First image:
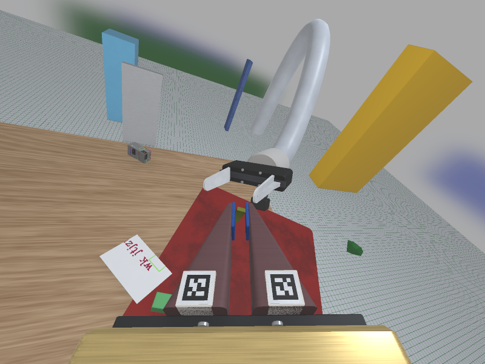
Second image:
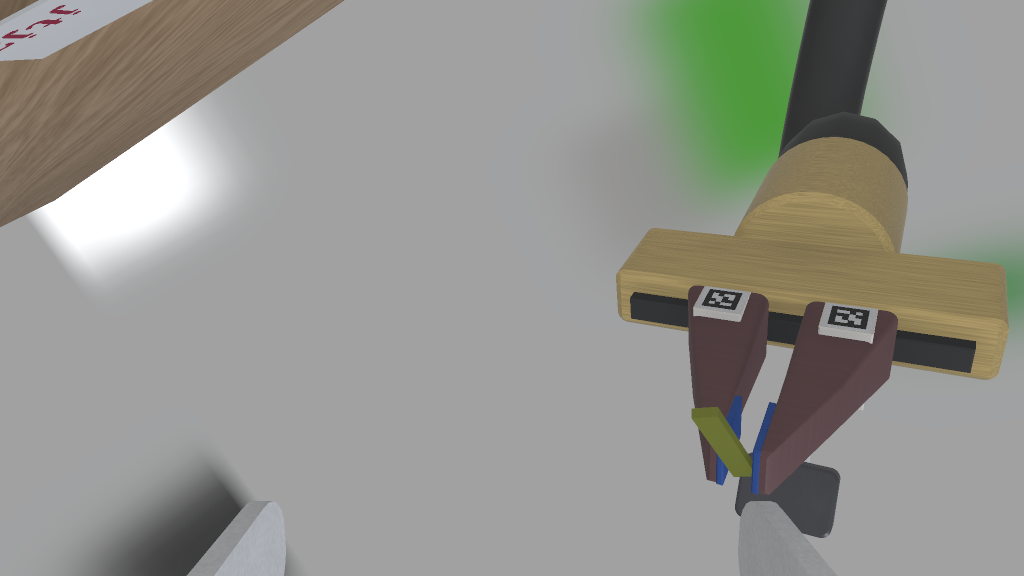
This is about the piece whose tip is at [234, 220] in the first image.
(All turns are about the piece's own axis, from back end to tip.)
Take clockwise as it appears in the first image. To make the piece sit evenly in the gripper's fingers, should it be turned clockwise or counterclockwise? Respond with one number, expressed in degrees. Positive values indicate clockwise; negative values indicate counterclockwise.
-13

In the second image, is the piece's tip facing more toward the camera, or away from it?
toward

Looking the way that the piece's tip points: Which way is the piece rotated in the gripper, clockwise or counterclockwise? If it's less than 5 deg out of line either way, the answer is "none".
clockwise

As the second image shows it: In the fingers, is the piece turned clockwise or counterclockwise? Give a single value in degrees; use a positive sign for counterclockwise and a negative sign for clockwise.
13

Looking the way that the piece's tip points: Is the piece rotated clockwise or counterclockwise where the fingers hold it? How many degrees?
13 deg clockwise
